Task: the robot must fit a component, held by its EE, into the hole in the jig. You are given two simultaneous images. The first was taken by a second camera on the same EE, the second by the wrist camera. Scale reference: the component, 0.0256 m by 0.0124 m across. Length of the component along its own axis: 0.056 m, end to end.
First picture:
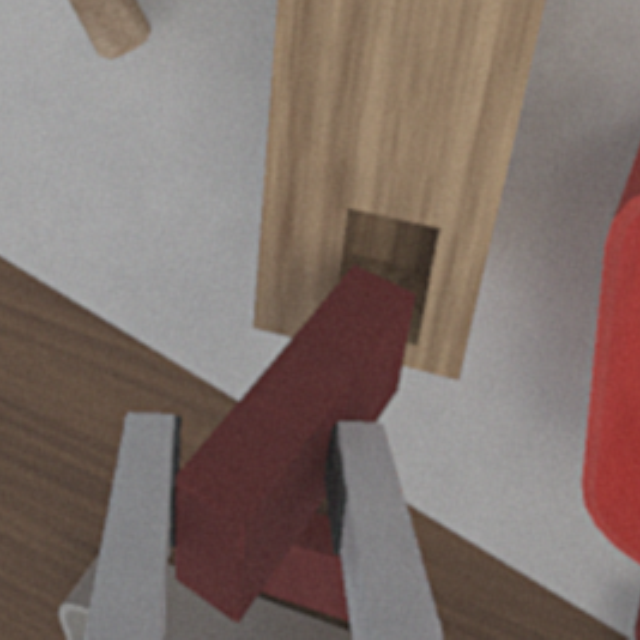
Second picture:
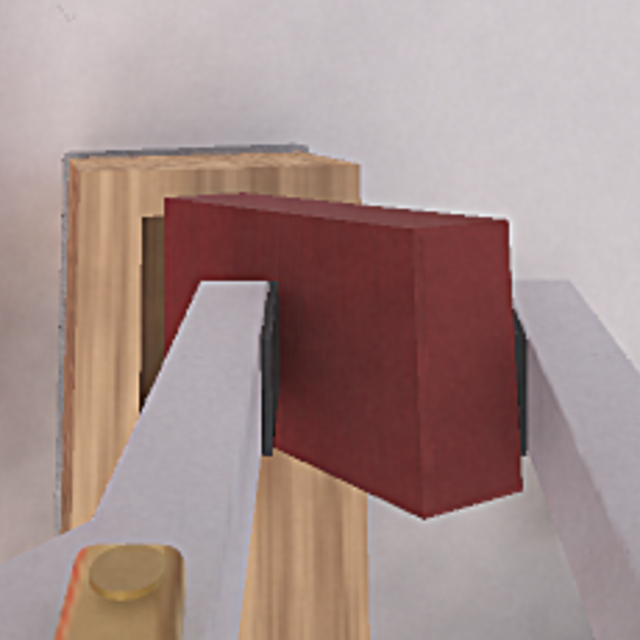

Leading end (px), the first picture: [378, 325]
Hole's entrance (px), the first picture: [383, 278]
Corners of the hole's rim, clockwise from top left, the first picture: [348, 207], [440, 228], [417, 346], [332, 324]
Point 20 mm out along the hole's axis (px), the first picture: [366, 355]
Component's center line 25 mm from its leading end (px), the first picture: [311, 414]
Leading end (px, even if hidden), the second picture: [202, 289]
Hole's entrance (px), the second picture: [199, 321]
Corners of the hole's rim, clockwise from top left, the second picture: [141, 216], [256, 212], [257, 427], [138, 438]
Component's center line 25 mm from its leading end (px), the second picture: [298, 315]
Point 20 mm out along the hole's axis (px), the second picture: [224, 354]
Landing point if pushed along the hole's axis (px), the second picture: [195, 281]
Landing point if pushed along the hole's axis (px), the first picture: [383, 301]
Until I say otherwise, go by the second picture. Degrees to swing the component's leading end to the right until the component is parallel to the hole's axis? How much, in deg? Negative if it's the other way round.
18.2
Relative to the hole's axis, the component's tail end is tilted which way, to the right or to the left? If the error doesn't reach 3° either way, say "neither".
Right
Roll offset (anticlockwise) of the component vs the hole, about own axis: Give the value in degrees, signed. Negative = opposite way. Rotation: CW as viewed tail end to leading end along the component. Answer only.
0.0
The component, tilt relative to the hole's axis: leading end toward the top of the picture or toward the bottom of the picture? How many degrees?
1.5° down
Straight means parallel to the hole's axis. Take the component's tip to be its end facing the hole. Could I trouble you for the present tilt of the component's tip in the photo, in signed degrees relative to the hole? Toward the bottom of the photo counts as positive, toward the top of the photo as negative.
+1.5°
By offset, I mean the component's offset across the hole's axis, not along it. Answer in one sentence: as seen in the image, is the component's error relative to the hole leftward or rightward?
Its error is leftward.
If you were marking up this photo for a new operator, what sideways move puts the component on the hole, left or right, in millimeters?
Right, 1 mm
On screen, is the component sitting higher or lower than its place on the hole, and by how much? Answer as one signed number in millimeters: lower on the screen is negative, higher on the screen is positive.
+6 mm
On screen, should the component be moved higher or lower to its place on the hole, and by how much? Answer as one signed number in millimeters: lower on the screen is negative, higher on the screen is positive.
-6 mm
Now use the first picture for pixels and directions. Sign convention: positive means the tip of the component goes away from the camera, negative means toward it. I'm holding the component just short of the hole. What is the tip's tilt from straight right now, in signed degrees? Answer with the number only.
-2.2
